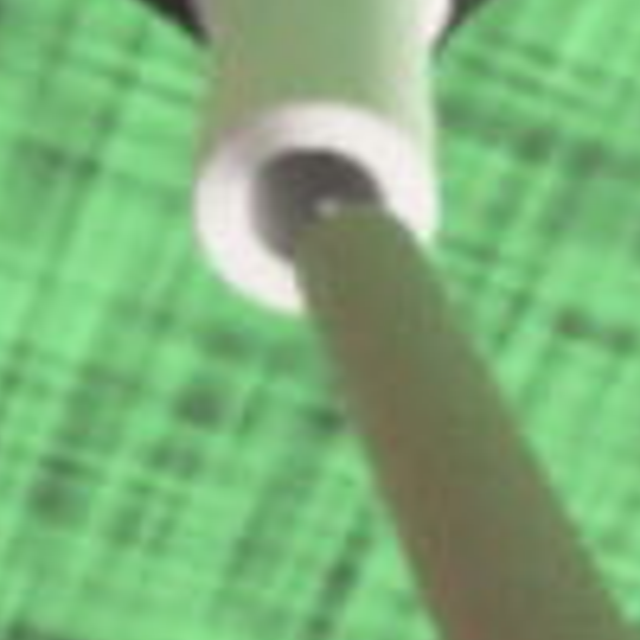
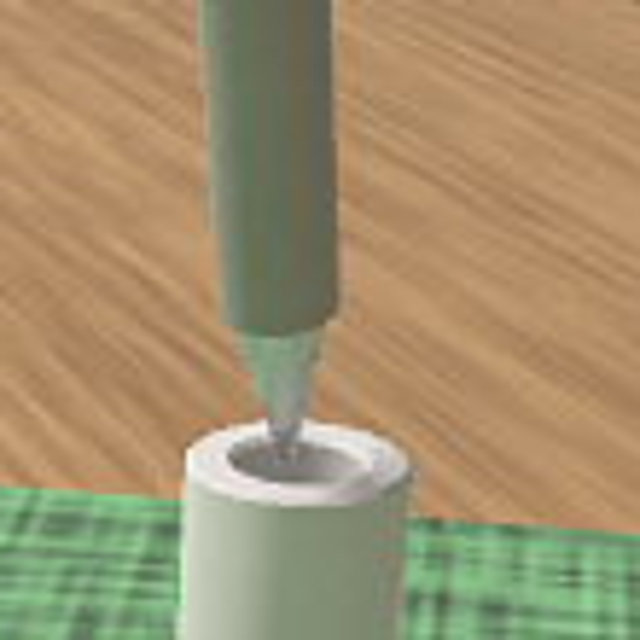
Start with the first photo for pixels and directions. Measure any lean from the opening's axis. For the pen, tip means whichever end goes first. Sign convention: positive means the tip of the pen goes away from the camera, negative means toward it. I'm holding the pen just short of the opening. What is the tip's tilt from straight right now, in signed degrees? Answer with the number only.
11
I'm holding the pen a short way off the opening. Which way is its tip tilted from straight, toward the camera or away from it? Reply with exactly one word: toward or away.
away
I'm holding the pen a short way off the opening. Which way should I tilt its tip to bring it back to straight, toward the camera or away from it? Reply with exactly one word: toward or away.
toward
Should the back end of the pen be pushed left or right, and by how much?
Left, 9°
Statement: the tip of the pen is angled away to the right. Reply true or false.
false
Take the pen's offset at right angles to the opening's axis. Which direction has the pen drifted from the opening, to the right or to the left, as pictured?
It has drifted to the right.
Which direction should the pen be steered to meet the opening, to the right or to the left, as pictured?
It should be steered to the left.
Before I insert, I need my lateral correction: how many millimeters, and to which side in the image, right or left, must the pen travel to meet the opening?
1.1 mm, left
